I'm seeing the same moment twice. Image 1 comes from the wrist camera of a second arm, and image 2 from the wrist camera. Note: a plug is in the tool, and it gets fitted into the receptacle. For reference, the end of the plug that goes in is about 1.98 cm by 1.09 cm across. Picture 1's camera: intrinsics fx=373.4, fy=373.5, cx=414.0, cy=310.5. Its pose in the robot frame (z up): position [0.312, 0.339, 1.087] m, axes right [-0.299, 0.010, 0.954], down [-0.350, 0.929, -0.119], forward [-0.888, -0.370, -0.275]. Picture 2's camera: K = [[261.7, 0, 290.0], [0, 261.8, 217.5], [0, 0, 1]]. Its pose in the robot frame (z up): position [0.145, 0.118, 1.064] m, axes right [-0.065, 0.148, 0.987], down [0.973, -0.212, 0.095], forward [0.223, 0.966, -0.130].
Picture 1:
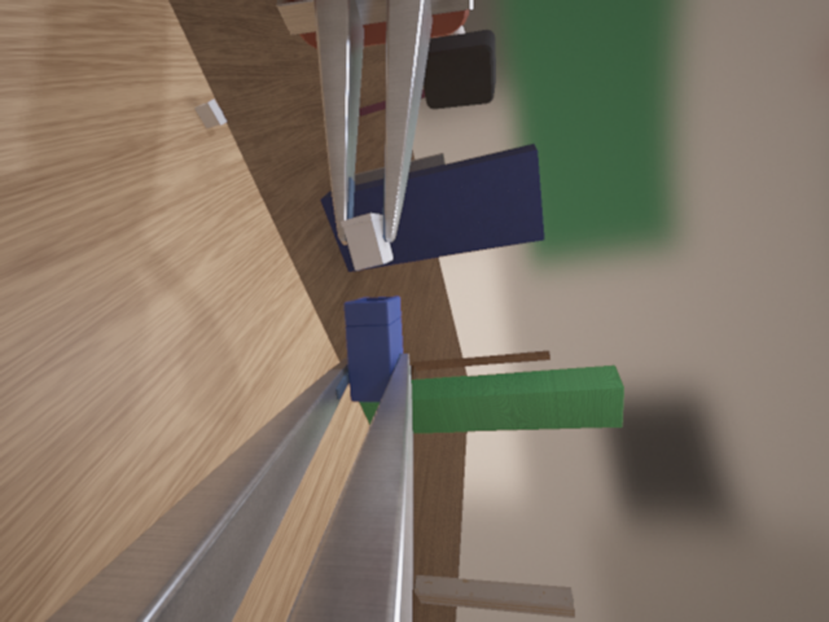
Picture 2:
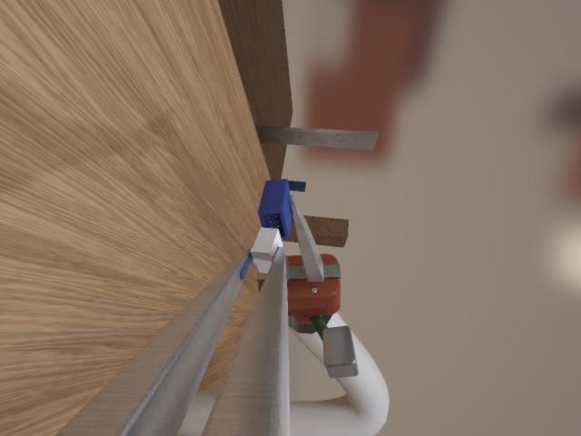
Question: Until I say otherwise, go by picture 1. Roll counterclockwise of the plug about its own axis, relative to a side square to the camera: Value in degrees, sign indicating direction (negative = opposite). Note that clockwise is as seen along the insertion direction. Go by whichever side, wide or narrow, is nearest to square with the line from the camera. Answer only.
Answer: -13.6
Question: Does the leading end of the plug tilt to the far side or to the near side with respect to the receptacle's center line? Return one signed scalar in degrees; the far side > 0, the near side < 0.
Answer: 3.8
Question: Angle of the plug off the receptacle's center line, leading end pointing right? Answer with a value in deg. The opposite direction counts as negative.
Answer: 11.8
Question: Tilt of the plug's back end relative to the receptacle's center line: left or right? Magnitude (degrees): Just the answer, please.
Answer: 11.8° left
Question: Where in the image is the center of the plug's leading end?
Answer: (375, 264)
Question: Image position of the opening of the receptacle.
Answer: (373, 299)
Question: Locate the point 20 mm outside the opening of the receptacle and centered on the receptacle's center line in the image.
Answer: (370, 247)
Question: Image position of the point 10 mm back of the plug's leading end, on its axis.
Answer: (368, 239)
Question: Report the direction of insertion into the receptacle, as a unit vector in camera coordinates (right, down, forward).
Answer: [0.05, 0.99, 0.10]
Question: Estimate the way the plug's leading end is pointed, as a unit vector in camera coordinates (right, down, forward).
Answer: [0.24, 0.95, 0.19]
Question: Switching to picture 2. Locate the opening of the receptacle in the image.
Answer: (273, 225)
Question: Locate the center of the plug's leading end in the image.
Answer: (272, 238)
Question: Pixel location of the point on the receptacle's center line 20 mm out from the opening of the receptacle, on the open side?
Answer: (270, 248)
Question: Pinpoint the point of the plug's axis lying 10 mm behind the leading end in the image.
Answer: (268, 251)
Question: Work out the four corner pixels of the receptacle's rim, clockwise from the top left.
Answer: (262, 214), (280, 213), (285, 236), (268, 237)
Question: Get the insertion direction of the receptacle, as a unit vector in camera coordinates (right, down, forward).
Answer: [0.06, -0.64, 0.77]
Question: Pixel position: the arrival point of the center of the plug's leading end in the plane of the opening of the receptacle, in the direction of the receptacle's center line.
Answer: (275, 224)
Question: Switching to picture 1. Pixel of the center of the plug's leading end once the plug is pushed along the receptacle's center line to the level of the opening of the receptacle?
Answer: (377, 298)
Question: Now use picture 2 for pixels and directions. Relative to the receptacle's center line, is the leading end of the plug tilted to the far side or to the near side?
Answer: near side
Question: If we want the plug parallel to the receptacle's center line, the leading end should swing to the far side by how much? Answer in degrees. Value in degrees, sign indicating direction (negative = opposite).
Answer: 9.4
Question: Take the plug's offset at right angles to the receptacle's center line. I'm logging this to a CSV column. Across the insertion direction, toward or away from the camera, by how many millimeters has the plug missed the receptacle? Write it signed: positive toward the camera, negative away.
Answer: 1.7
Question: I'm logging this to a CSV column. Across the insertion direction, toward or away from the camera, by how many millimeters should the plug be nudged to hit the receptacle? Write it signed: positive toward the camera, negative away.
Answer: -1.7
